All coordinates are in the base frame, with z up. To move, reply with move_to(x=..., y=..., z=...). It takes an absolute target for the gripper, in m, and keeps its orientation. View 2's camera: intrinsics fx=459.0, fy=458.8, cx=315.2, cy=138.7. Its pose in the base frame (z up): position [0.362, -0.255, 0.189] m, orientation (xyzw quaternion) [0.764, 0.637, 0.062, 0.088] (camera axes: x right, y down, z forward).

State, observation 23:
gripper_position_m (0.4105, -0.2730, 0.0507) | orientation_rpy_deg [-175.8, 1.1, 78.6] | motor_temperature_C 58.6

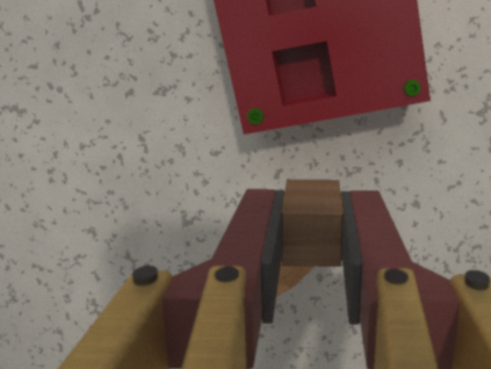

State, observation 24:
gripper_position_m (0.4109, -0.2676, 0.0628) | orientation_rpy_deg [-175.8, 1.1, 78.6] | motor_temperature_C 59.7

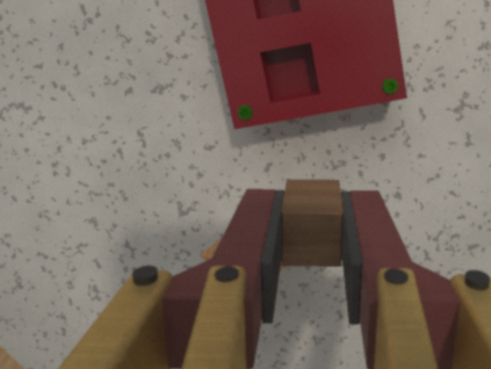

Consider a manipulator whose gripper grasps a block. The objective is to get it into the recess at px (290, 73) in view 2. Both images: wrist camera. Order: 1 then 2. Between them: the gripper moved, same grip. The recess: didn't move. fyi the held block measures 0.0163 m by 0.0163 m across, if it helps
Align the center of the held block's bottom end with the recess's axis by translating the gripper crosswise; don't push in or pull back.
move_to(x=0.3711, y=-0.2687, z=0.0628)

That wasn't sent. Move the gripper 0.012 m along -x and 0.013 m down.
move_to(x=0.3989, y=-0.2676, z=0.0498)
